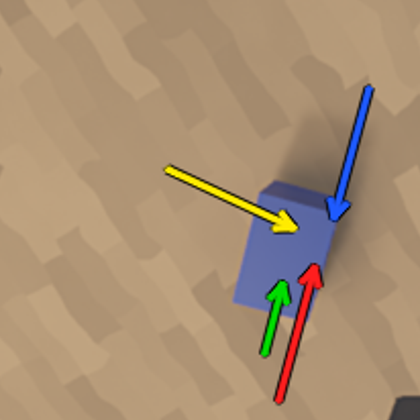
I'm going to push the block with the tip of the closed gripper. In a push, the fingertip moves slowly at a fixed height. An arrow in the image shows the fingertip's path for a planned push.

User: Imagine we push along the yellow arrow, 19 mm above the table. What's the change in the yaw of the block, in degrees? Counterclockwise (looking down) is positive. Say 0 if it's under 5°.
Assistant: -47
